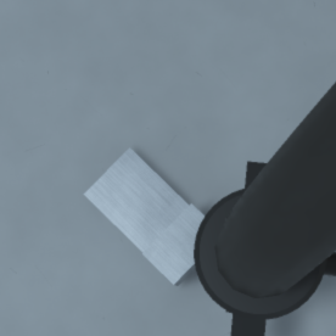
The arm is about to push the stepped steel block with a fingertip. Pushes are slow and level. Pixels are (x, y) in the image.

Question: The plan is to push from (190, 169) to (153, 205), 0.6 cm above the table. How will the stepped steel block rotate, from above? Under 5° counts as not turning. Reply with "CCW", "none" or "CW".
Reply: CCW
